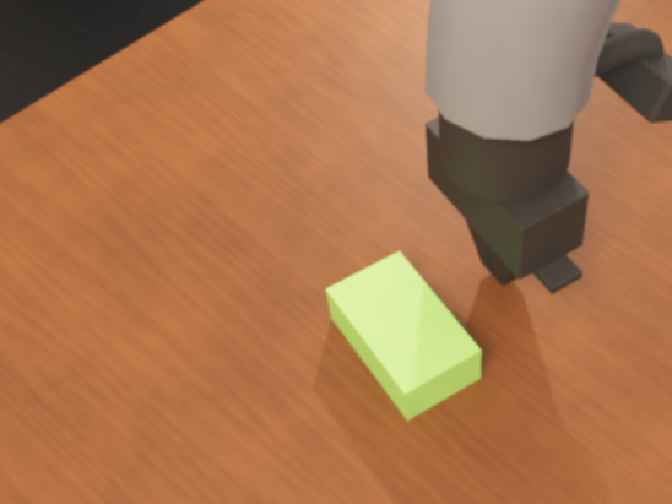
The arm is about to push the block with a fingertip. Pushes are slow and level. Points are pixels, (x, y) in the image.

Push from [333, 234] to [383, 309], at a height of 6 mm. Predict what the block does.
It slides along with almost no turn.
